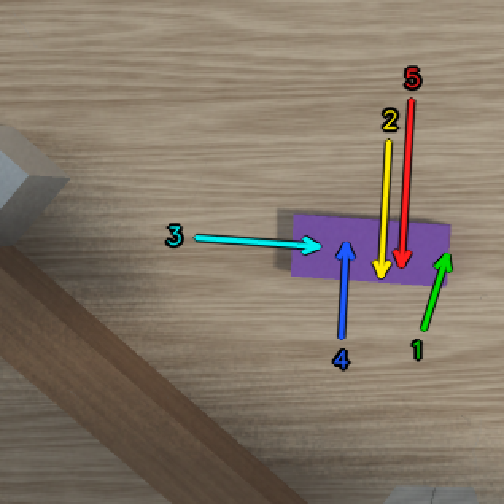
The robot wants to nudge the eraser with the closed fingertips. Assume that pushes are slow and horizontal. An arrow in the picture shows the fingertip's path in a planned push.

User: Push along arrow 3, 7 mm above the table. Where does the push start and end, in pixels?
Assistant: From [196, 237] to [317, 246]

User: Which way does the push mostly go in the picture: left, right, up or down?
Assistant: right

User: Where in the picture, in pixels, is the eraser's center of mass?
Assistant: [372, 249]

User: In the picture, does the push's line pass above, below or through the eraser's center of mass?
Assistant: Through it

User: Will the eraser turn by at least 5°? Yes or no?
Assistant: No
